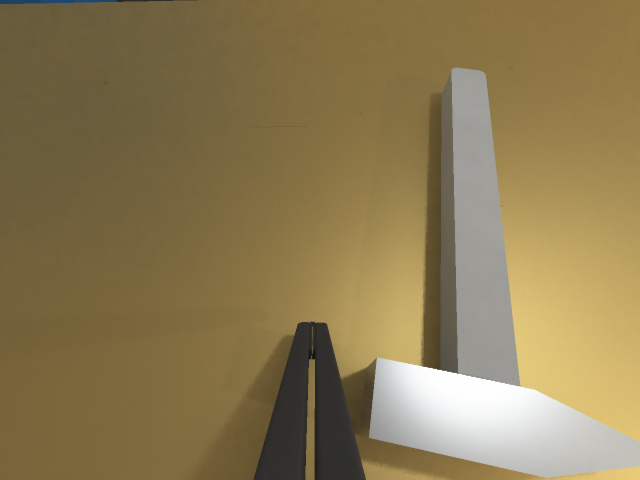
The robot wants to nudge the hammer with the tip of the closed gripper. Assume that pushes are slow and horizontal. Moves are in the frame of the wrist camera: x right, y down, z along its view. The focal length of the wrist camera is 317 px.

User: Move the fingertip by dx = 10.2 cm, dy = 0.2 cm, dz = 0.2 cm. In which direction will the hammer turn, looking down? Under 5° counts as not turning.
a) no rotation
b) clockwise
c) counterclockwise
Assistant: b
